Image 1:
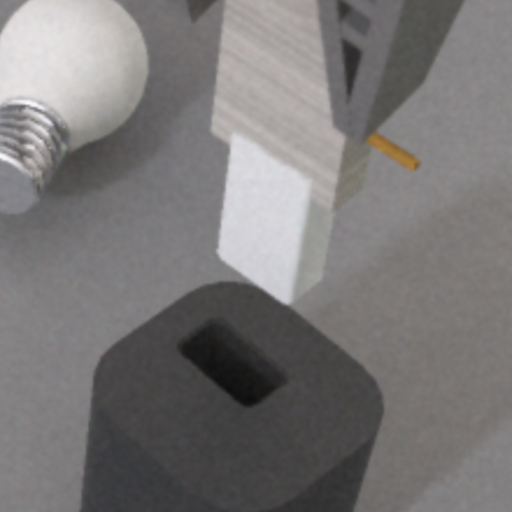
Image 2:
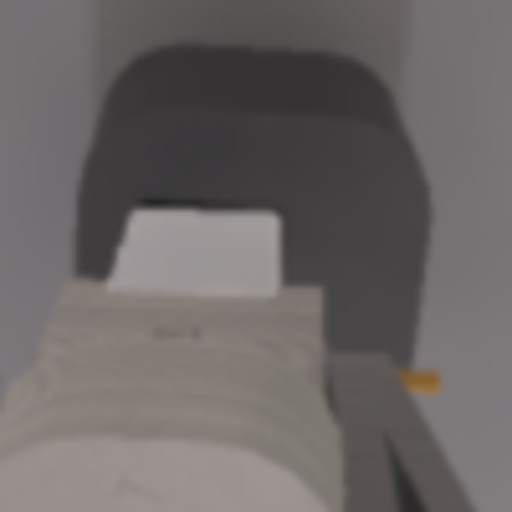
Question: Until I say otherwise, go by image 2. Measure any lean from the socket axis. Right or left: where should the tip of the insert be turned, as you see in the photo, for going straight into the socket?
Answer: left
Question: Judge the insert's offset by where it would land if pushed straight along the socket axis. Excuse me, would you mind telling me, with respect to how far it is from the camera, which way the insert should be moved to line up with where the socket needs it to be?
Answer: Farther from the camera
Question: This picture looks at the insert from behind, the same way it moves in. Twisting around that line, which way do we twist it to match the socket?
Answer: Clockwise.
